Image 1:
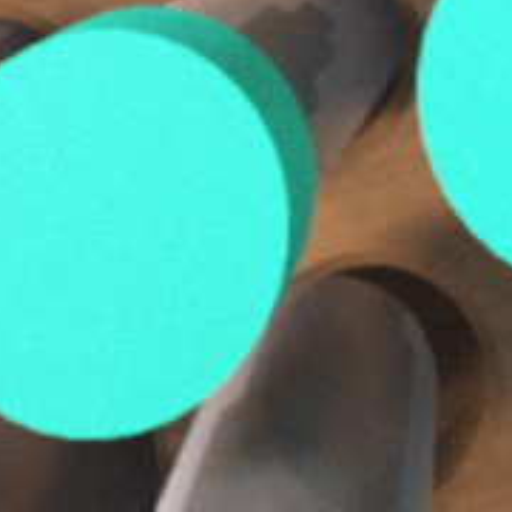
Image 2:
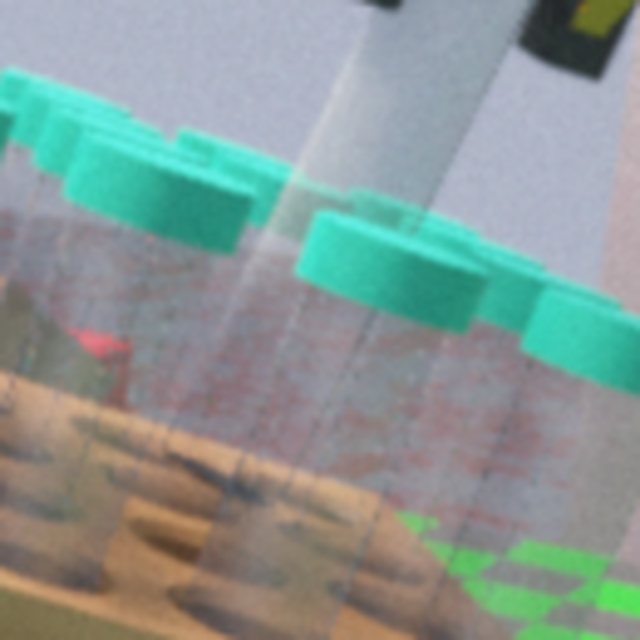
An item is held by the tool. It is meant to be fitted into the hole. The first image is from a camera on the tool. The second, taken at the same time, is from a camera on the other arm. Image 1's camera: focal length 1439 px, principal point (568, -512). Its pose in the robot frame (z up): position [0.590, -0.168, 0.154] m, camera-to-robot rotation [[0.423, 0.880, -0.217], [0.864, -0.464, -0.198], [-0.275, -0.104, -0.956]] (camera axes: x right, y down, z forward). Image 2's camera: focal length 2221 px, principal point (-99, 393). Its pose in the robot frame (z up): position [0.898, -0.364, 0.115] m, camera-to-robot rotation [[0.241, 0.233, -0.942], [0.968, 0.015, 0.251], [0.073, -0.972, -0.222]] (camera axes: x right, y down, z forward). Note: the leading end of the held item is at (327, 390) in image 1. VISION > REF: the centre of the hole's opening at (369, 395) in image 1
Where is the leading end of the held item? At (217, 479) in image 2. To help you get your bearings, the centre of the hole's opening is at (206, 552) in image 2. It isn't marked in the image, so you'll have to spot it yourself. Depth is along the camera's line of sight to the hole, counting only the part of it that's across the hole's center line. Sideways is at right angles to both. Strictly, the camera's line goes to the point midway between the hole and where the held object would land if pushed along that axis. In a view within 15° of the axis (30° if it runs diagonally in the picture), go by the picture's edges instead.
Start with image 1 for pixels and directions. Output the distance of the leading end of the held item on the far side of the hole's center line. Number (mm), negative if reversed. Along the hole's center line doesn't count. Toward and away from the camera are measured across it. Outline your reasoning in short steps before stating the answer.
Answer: Image 1: leading end at (327, 390), hole at (369, 395)
Image 2: leading end at (217, 479), hole at (206, 552)
Let g be the gap along the axis, d the offset away from image 1's camera, and s the offset to the right in image 1
s ≈ -3.5 mm
In image 1 it looks 0.9 mm out along the axis: 0.4 g + 0.92 d + 0.03 s = 0.9
In image 2 it looks 10.1 mm out along the axis: 0.98 g - 0.2 d - 0.08 s = 10.1
Solving: g = 9.4 mm, d = -3.0 mm
Answer: -3.0

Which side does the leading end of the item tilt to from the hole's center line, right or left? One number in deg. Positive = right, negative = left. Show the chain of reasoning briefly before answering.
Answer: Leading end at (327, 390)
10 mm back along its center line: (313, 448)
If it were straight, that would be at (301, 449)
The difference has a component of 11.0 px right
At about 13.3 px/mm, that's 11.0 / 13.3 = 0.8 mm
Its back end leans asin(0.8 / 10) = 5° that way, so its leading end points left
Answer: -5

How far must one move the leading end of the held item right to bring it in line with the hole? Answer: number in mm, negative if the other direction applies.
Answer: 3.5

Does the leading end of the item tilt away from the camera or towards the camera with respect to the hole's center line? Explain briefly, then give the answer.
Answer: Leading end at (327, 390)
10 mm back along its center line: (313, 448)
If it were straight, that would be at (301, 449)
The difference has a component of 5.6 px towards the camera
At about 14.45 px/mm, that's 5.6 / 14.45 = 0.4 mm
Its back end leans asin(0.4 / 10) = 2° that way, so its leading end points away from the camera
Answer: away
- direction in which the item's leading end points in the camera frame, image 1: [-0.06, 0.18, 0.98]
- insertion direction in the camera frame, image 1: [0.03, 0.18, 0.98]
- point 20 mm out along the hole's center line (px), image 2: (258, 418)
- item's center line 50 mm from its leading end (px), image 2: (380, 150)
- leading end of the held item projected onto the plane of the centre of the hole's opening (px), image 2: (194, 541)
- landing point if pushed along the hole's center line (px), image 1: (348, 343)

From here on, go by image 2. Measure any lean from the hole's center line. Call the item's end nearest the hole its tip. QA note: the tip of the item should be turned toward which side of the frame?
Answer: Right
